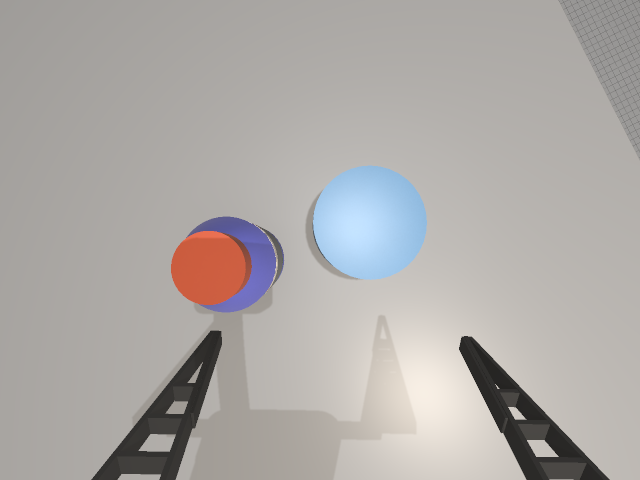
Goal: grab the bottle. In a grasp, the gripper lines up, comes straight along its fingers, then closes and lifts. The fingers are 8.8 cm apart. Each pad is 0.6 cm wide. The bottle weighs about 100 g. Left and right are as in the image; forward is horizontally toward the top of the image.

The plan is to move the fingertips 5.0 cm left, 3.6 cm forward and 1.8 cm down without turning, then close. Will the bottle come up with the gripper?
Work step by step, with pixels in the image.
Open fingertips: (108, 240) and (323, 246)
Their height above the table: 9.7 cm
Way in: clear.
The fingers overlap it by 1.7 cm from their tips.
Width at the pads: 2.7 cm
Once gripped, the pads press on it head-on.
Weight: about 100 g
Center of mass: (237, 262)
The pads can hold that.
Answer: Yes.
